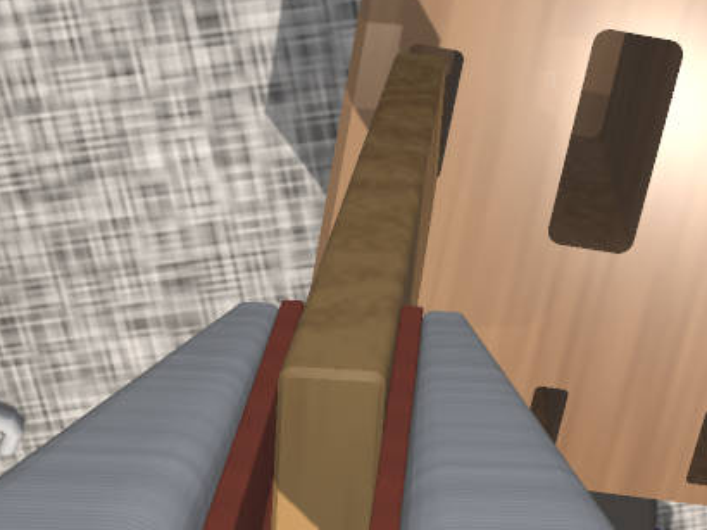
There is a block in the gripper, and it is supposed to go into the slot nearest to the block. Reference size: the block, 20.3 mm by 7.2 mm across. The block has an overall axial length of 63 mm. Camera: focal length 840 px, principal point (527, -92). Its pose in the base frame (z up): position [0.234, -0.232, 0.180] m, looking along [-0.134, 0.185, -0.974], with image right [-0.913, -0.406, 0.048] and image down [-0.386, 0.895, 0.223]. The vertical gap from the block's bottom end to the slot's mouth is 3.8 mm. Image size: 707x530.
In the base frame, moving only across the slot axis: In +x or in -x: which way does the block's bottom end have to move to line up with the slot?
-x
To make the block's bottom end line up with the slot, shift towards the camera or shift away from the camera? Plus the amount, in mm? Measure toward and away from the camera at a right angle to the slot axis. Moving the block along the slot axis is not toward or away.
Away, 0.5 mm
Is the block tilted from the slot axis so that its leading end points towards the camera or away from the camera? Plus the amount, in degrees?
Away, 3 degrees
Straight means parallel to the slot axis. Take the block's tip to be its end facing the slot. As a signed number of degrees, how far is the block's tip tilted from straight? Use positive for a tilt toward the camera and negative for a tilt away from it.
-3°
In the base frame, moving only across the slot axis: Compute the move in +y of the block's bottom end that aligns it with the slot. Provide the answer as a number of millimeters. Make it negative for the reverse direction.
0.2
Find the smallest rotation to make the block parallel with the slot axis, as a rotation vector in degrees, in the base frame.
[-3, -2, 0]
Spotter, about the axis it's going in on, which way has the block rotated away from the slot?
Counterclockwise
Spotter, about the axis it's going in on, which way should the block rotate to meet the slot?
Clockwise
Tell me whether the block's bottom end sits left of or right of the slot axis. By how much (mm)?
Left, 1.1 mm
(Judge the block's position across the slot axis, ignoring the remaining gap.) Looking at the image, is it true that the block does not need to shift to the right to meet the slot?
No
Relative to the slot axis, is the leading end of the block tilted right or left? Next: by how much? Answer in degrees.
Right, 2 degrees
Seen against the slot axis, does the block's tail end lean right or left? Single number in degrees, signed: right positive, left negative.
-2
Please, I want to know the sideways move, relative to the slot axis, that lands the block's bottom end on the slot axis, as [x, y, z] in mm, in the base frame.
[-1.2, 0.2, 0.0]
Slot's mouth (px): (425, 113)
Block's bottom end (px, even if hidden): (416, 121)
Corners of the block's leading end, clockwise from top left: (398, 54), (443, 57), (433, 185), (389, 182)
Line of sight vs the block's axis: 24 degrees
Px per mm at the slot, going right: 6.8
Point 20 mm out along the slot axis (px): (413, 187)
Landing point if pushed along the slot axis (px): (418, 109)
